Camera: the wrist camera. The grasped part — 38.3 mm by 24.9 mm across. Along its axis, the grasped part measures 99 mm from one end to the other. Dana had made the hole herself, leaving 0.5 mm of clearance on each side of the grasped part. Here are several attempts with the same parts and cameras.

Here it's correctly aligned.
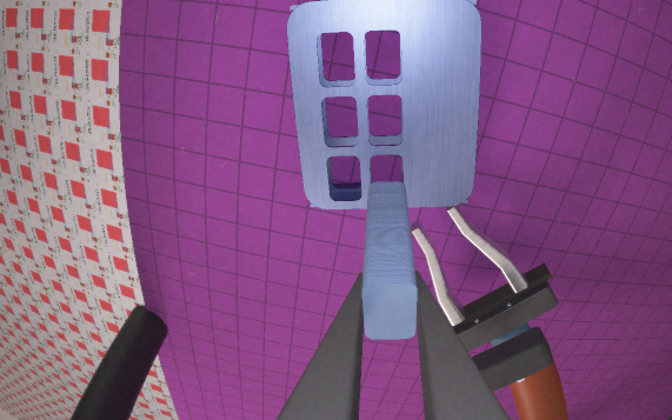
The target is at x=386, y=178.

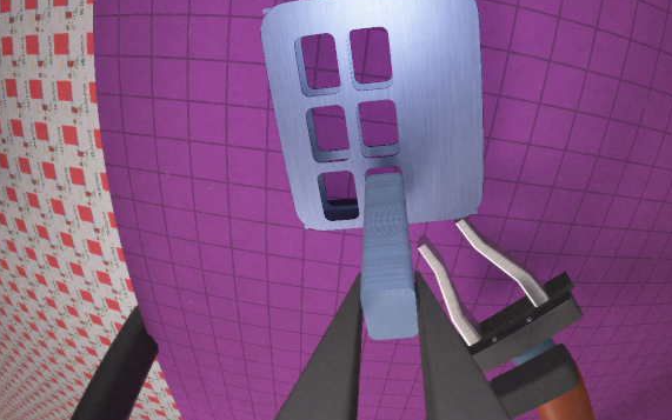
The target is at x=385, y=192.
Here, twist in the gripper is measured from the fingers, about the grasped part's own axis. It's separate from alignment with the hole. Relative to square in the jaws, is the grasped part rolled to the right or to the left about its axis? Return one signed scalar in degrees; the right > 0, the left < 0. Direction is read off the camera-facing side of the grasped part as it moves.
-5

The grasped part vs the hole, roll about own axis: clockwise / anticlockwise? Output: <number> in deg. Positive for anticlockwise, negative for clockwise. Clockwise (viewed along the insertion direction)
+1

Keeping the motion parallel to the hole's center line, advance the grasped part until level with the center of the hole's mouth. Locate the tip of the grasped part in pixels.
x=386, y=189

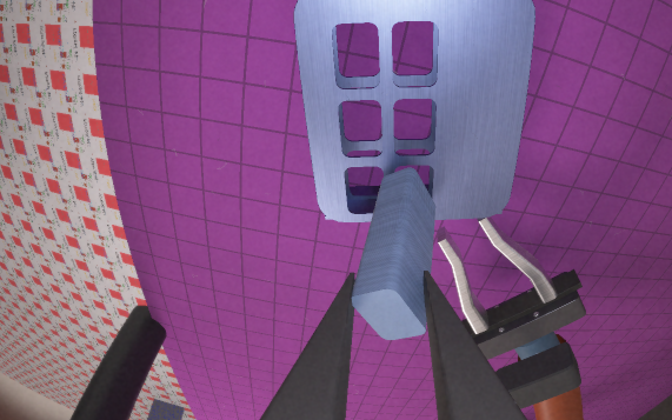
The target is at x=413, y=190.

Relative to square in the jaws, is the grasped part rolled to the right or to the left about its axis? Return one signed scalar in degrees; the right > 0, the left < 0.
-27

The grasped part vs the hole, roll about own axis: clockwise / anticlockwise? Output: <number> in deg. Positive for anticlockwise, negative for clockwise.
+27

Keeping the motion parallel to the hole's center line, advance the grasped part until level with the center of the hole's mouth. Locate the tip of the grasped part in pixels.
x=408, y=189

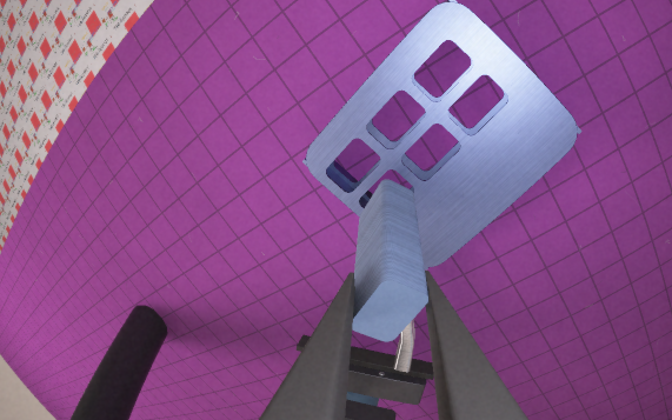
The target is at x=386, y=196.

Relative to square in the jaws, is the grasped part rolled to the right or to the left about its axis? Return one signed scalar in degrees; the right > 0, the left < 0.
+31

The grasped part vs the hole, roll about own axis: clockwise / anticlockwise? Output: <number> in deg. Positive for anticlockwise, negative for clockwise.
+12

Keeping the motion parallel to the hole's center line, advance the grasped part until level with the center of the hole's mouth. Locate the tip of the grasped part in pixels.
x=390, y=194

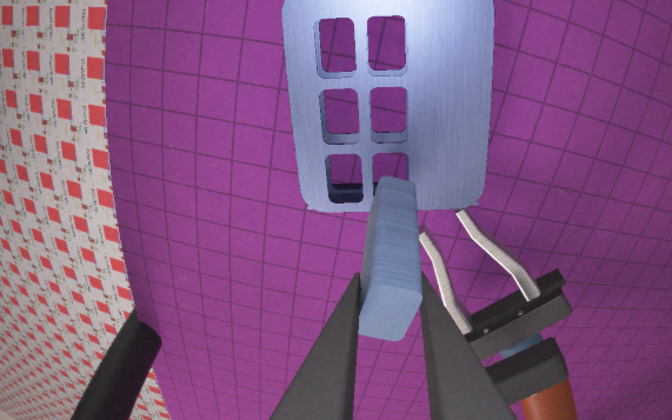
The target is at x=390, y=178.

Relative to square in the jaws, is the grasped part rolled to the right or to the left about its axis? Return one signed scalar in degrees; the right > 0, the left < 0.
+17

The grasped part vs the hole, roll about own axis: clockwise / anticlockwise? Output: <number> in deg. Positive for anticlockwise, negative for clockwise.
-17

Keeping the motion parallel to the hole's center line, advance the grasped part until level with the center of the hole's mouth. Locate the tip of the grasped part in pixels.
x=390, y=187

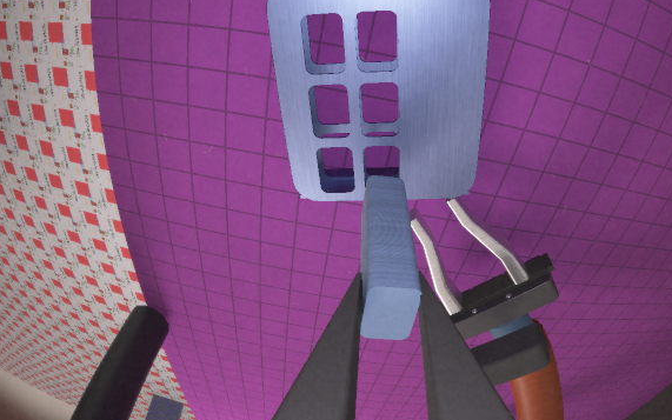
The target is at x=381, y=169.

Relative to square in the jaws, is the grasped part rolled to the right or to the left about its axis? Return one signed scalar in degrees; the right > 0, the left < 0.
+10

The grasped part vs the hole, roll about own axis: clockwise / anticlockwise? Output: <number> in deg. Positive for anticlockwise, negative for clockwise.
-10

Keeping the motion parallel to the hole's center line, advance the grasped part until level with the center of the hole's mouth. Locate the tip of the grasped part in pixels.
x=382, y=178

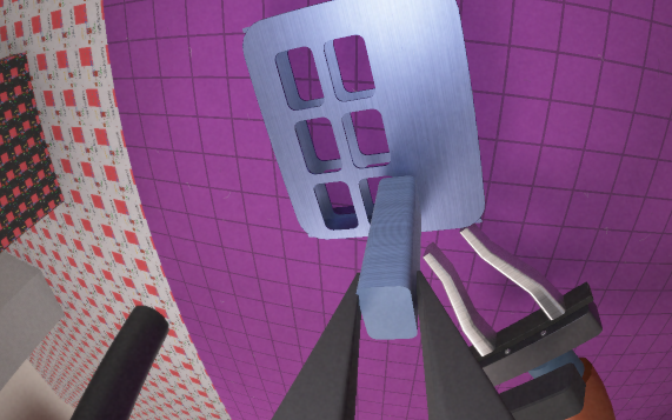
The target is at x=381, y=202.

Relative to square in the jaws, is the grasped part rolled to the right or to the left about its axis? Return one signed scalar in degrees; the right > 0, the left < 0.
-8

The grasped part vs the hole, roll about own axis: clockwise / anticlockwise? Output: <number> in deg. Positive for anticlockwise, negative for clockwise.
-3

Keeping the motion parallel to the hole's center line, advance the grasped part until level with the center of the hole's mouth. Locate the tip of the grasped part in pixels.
x=400, y=200

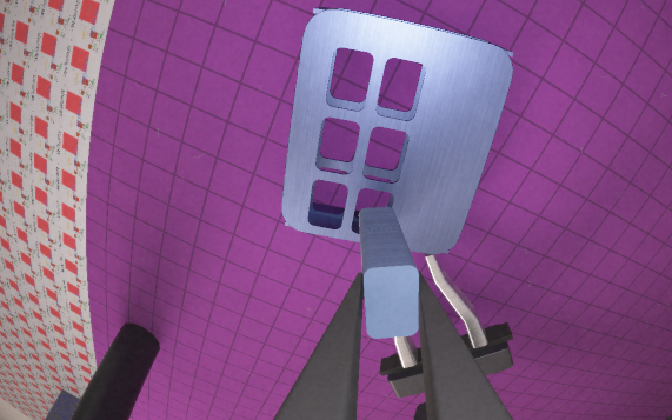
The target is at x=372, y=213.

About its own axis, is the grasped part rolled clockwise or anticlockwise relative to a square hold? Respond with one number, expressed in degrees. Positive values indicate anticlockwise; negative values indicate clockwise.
+1

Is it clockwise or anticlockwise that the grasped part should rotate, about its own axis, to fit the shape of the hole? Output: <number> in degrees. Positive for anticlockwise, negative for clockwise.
-13

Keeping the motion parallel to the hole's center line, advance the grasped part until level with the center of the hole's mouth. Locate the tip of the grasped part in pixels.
x=377, y=220
